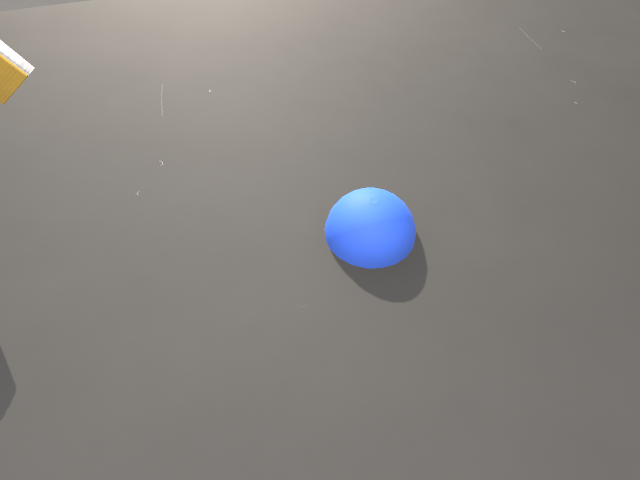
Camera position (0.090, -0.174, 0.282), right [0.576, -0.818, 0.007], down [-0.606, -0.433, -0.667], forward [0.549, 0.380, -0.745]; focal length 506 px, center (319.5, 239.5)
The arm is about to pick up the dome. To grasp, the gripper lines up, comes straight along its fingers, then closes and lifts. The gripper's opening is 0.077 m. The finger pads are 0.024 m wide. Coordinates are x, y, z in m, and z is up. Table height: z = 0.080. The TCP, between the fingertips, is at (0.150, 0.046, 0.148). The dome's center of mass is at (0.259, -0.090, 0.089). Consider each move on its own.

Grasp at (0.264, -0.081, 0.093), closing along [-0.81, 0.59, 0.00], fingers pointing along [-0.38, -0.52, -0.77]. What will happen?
It slips out of the fingers as they lift.

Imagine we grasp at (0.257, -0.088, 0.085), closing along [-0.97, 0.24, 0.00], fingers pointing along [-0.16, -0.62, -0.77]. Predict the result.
A finger hits the table on the way in.

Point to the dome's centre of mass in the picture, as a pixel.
(371, 221)
